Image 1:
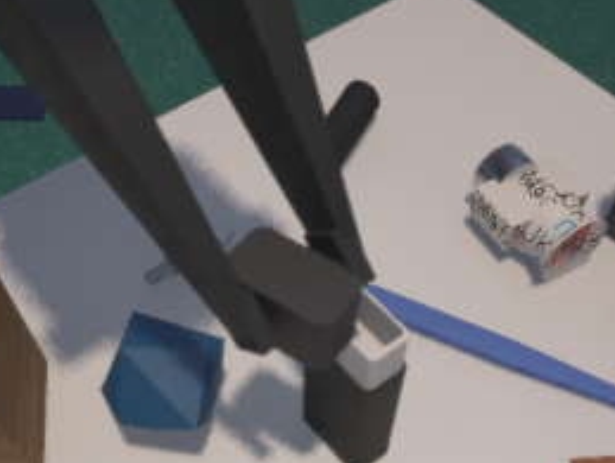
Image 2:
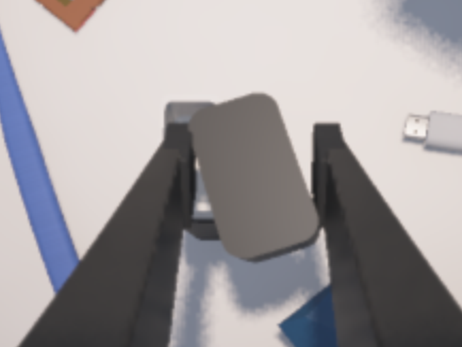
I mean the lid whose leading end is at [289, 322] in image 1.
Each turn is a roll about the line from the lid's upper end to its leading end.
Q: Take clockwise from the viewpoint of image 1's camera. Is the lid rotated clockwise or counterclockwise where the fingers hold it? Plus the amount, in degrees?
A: 17.0 degrees counterclockwise

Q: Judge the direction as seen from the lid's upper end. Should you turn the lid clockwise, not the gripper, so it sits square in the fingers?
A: Yes

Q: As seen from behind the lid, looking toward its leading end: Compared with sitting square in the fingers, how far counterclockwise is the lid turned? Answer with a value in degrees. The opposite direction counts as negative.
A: +17.0

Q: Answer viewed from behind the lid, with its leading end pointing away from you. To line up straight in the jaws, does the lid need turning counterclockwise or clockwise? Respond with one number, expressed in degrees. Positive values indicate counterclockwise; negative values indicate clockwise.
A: -17.0
